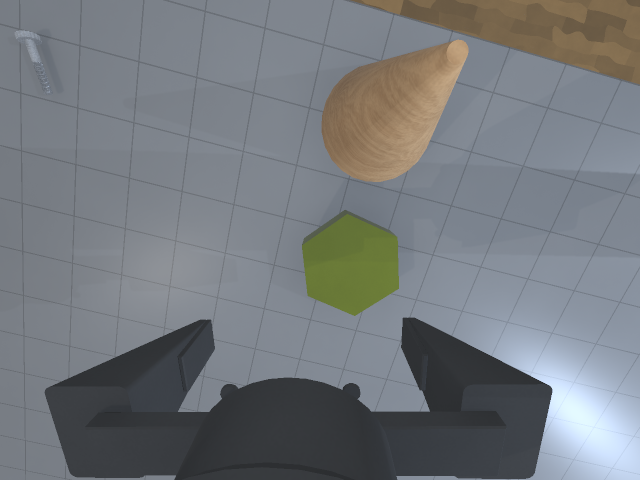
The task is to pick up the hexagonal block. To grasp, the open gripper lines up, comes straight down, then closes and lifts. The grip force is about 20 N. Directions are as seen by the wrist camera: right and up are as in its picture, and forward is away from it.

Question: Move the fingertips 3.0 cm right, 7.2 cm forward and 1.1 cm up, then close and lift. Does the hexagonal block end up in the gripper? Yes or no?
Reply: Yes

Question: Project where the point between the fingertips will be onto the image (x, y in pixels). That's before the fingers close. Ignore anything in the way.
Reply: (350, 287)

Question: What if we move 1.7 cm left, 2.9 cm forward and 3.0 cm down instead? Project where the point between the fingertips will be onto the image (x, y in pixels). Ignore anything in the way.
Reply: (281, 366)

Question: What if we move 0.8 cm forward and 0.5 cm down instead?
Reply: (307, 337)

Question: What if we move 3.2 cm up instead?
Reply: (306, 270)

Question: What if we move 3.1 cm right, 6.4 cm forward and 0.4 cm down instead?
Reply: (352, 309)
